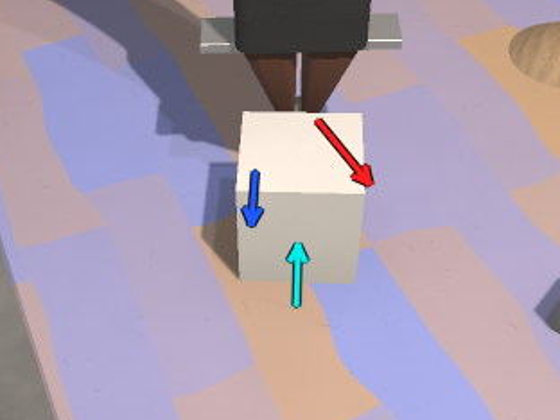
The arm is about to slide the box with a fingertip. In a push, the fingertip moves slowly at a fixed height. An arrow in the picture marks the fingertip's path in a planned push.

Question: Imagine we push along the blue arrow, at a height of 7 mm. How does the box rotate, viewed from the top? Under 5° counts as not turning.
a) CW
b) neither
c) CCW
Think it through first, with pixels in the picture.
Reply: The push goes from (255, 172) to (251, 223).
In the picture, it goes mostly down.
The center of mass is at (299, 198). Projected to the push's height, it's at (298, 232).
The push's line passes left of the center of mass.
Pushing down, left of the center of mass, turns it counterclockwise.
Answer: c
